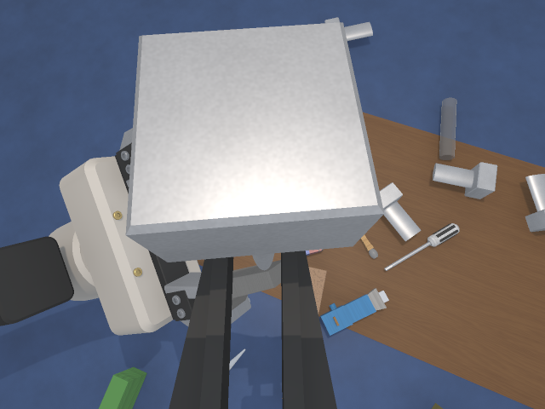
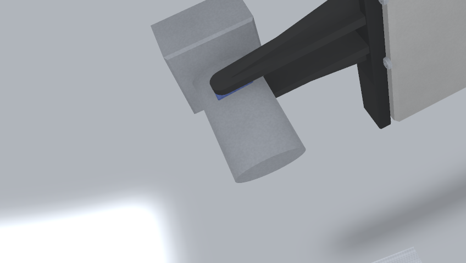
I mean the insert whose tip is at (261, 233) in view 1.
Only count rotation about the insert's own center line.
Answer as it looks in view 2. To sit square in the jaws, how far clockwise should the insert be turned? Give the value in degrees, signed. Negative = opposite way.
-5.0
